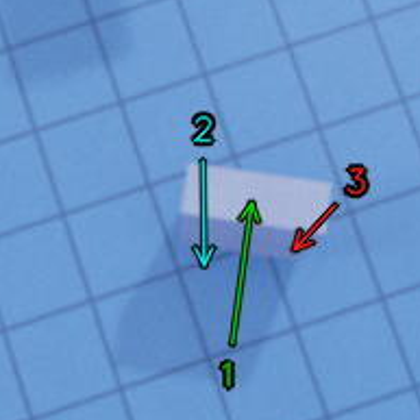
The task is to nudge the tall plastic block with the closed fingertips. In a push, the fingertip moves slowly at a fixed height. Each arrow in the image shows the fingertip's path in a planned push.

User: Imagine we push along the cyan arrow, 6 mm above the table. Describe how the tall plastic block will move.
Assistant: It slides, and turns counterclockwise by about 60° (seen from above).

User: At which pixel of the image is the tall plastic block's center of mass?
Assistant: (248, 216)

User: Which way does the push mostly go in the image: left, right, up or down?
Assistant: down

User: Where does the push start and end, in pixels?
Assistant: From (202, 160) to (204, 265)
